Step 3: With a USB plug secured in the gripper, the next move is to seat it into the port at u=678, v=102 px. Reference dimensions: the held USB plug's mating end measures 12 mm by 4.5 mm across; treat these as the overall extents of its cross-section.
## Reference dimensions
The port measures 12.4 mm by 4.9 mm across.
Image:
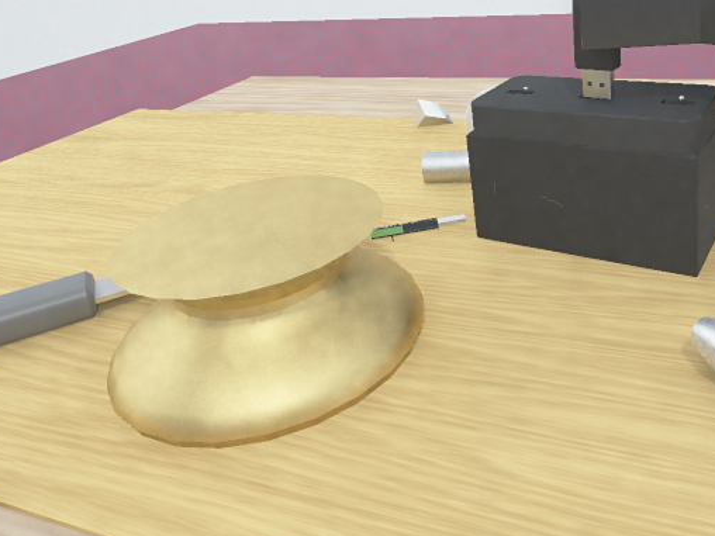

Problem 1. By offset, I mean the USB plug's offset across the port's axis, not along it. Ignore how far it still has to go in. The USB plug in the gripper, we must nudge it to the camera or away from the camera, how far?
To the camera, 3.4 mm.
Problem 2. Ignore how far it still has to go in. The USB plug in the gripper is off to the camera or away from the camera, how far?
Away from the camera, 3.4 mm.
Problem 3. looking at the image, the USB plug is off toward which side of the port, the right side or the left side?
the left side
